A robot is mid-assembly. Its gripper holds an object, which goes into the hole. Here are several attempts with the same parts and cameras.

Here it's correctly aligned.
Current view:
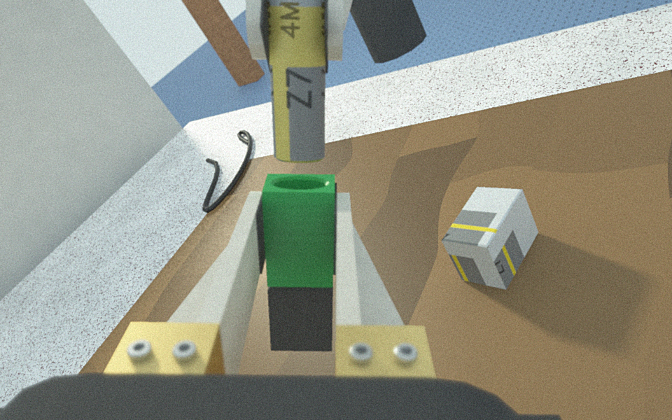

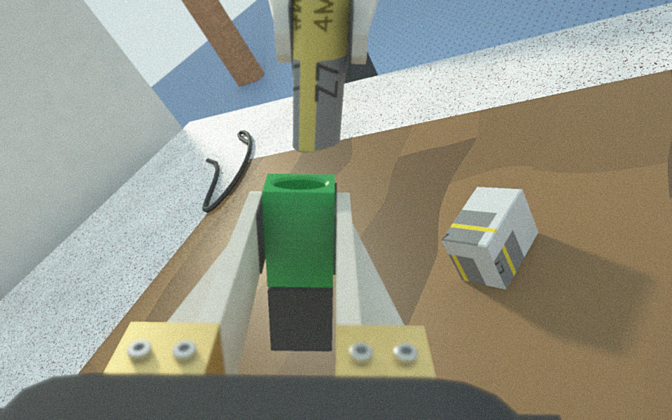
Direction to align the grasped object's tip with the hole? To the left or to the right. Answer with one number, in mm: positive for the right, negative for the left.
-5.2
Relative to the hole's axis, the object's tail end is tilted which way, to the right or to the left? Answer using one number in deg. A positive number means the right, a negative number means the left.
2
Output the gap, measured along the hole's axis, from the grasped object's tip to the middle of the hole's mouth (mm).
11.4 mm

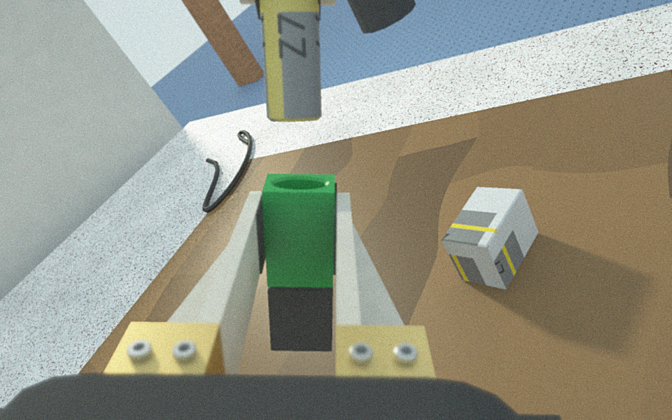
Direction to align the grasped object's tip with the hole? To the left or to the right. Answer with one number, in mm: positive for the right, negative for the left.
1.2
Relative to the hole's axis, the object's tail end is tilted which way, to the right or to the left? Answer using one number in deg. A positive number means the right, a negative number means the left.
-1
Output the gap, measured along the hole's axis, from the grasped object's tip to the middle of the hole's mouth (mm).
21.3 mm

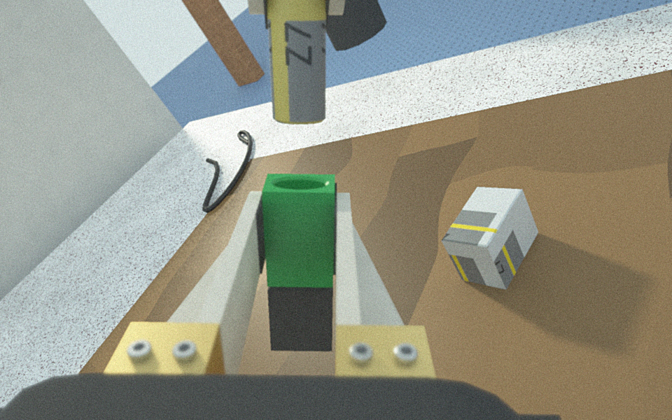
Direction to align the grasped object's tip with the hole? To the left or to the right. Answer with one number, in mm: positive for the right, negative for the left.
-0.1
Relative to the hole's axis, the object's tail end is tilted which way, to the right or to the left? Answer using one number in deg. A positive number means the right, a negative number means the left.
0
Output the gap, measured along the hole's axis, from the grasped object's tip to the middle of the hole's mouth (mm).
19.3 mm

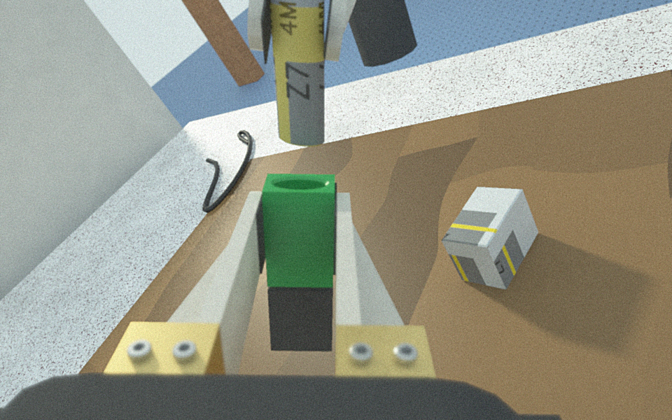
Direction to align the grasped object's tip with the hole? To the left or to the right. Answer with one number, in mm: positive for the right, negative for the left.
-0.8
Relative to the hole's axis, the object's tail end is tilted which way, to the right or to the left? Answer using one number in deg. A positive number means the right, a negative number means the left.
-1
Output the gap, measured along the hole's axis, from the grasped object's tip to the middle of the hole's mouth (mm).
8.5 mm

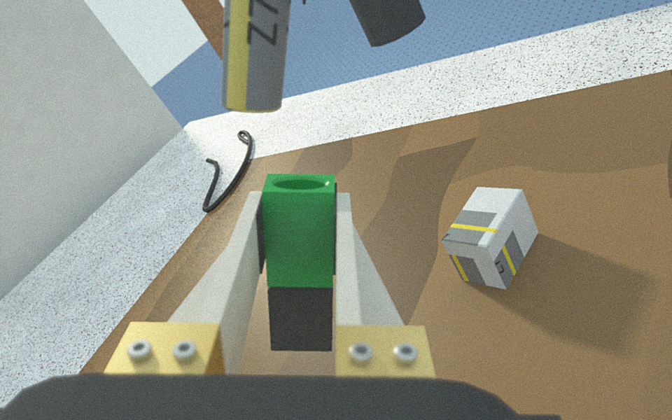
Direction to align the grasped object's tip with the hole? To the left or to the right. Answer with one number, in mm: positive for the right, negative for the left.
12.5
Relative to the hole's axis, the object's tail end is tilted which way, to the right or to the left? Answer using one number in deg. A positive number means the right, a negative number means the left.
7
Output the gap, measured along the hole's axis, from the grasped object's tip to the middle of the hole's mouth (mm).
27.4 mm

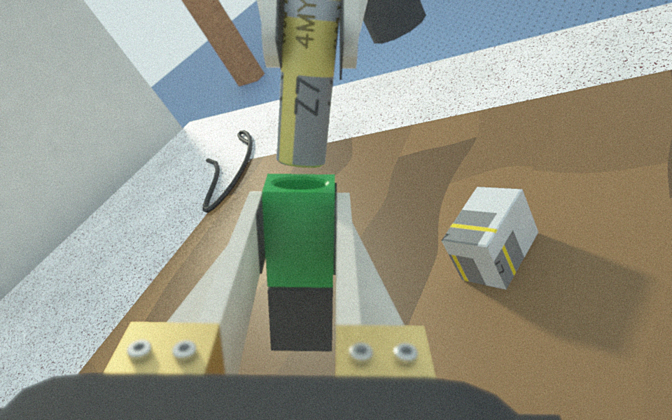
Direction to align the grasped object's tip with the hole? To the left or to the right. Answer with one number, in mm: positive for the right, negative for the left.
-0.3
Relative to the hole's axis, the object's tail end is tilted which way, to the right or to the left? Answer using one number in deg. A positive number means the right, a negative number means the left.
5
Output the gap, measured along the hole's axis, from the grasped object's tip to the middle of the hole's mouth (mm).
4.0 mm

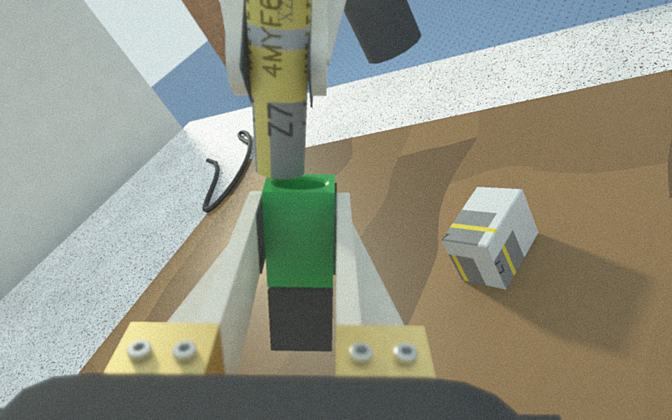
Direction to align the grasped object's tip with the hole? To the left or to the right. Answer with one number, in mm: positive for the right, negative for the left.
6.0
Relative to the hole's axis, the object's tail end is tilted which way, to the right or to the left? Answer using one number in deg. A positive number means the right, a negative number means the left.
2
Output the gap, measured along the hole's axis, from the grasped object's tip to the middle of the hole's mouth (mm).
1.7 mm
